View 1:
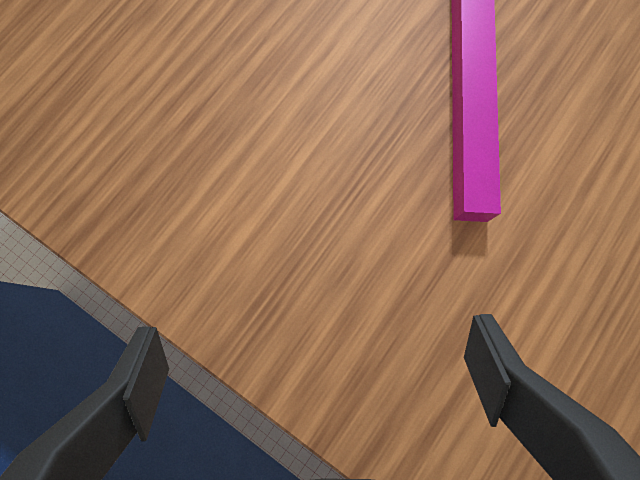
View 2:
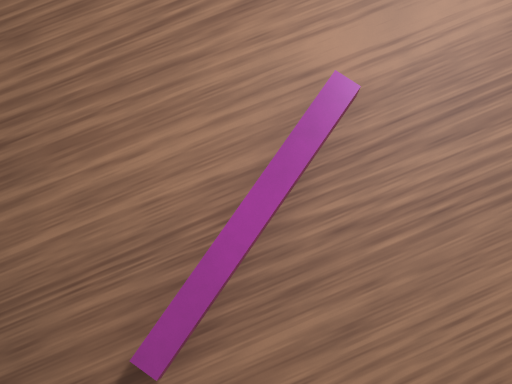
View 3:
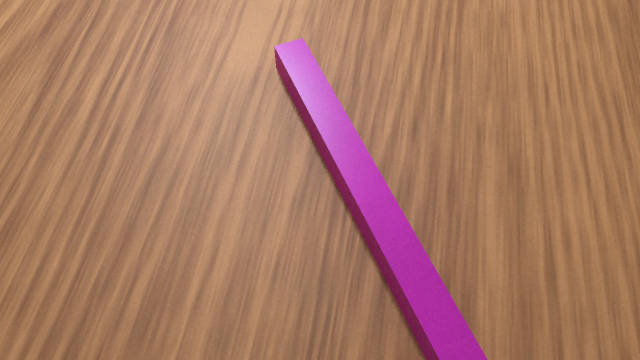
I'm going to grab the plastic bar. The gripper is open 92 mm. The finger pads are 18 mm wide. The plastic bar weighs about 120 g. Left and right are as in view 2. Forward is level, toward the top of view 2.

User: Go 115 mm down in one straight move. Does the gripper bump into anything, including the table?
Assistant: No
